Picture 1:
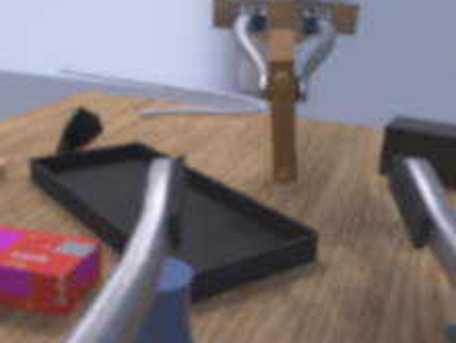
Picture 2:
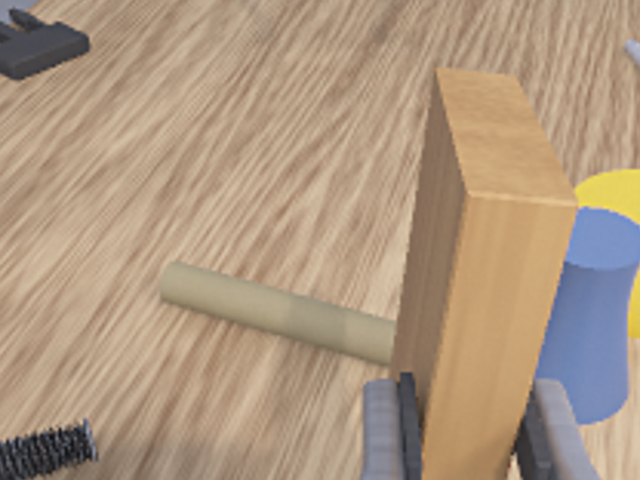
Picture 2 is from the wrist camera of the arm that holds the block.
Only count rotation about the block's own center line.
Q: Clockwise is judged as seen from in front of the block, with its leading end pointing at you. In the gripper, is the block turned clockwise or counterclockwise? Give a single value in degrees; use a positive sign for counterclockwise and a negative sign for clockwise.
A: +6

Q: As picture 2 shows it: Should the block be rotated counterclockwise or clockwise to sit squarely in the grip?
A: counterclockwise

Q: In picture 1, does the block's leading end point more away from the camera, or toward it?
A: toward

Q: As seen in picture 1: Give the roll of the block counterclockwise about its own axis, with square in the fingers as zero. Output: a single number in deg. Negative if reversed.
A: +6
